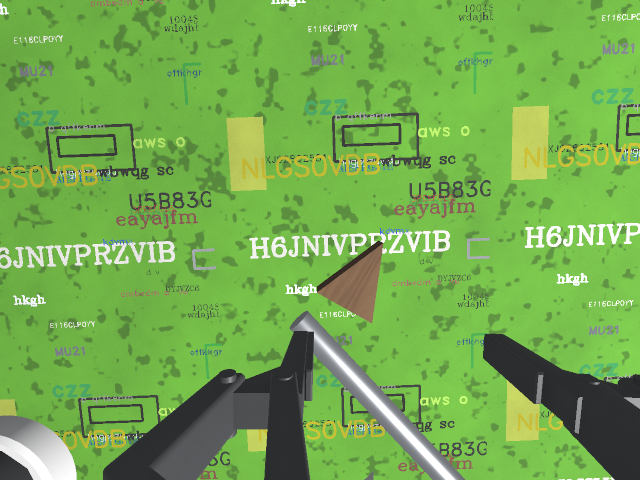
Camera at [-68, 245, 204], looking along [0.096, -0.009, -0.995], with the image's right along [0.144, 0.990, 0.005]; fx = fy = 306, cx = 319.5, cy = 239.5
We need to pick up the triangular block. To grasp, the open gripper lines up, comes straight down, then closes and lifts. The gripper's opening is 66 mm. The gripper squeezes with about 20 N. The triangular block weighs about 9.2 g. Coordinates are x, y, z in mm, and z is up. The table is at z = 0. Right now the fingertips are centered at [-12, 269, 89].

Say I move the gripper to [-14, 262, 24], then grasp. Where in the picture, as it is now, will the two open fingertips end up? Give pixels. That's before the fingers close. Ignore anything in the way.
[303, 295] and [412, 297]

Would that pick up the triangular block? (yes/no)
no
